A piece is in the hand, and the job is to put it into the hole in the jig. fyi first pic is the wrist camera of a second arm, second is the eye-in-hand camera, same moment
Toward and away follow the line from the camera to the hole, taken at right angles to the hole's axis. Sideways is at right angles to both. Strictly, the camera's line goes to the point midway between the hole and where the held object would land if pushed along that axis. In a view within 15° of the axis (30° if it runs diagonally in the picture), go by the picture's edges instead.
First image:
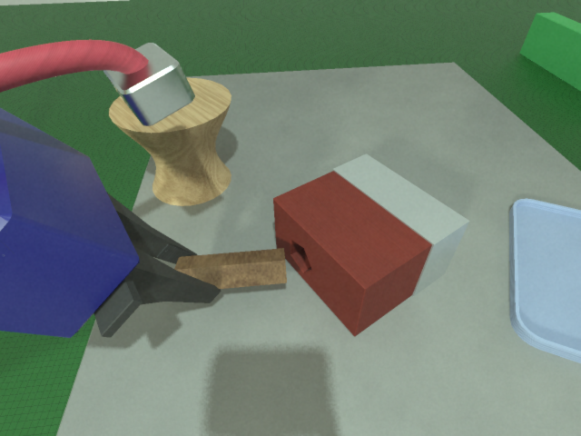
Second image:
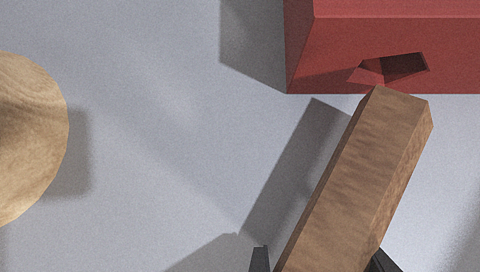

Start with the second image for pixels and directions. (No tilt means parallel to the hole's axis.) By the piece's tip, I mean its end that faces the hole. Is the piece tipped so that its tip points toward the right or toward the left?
Its tip points toward the right.
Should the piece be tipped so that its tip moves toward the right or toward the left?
Its tip should move toward the left.
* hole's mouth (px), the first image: [299, 257]
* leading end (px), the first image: [285, 267]
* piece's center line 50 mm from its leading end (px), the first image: [223, 272]
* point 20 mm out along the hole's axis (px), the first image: [279, 268]
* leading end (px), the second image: [396, 107]
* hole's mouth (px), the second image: [387, 71]
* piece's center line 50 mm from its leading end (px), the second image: [341, 221]
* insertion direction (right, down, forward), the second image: [0.00, -0.97, 0.25]
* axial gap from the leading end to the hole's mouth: 16 mm
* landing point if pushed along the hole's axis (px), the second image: [392, 71]
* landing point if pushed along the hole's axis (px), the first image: [301, 258]
